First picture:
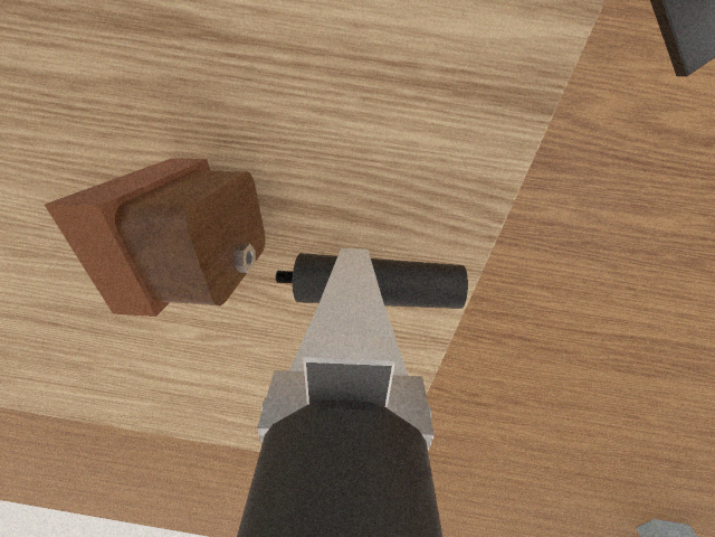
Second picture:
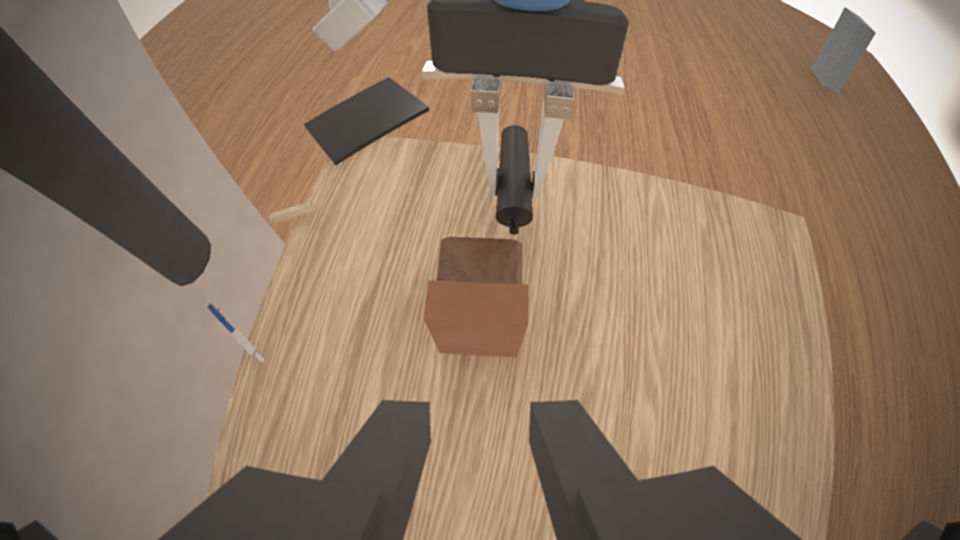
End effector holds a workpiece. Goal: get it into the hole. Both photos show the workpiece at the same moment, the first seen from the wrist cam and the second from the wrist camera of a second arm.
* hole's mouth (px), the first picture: (249, 258)
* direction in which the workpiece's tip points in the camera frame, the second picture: [-0.06, 0.89, -0.44]
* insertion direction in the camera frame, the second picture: [-0.06, 0.89, -0.44]
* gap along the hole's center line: 18.3 mm
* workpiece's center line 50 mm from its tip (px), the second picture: (514, 182)
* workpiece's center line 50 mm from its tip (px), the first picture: (358, 281)

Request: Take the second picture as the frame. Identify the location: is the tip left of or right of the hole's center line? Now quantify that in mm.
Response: right, 8.8 mm
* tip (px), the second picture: (514, 232)
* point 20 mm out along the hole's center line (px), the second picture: (502, 234)
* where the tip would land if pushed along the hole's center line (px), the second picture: (513, 253)
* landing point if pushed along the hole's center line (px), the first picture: (248, 274)
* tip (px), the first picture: (277, 276)

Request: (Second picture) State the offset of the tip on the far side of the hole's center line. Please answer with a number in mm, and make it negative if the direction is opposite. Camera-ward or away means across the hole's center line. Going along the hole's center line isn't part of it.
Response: -5.4

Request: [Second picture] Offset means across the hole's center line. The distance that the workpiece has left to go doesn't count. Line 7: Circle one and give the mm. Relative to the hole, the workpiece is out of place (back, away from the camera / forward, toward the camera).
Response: Forward, toward the camera, 5.4 mm
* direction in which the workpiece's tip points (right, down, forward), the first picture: [-1.00, -0.05, 0.08]
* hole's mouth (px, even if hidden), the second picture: (502, 256)

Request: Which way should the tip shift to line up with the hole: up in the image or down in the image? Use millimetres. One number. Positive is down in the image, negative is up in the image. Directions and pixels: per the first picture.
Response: -10.3

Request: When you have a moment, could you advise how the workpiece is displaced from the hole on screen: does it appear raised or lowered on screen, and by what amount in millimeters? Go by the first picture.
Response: Lowered, 10.3 mm
